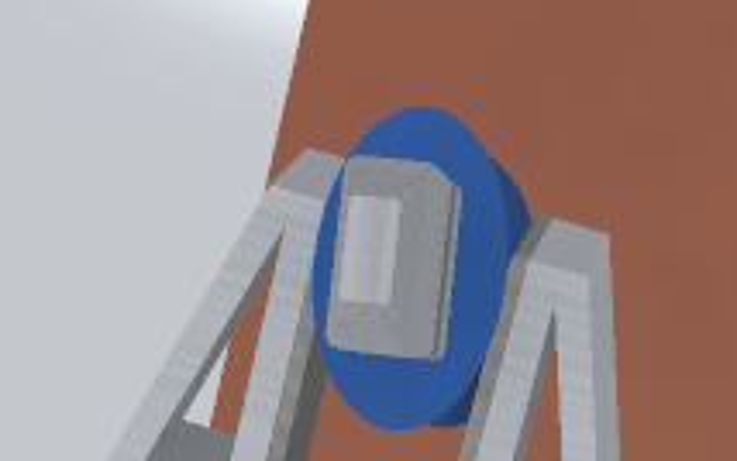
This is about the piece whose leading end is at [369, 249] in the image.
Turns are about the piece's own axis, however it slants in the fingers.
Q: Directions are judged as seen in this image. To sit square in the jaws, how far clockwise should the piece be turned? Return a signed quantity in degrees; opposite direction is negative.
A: 10.3

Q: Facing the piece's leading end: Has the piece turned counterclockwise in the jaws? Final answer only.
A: Yes
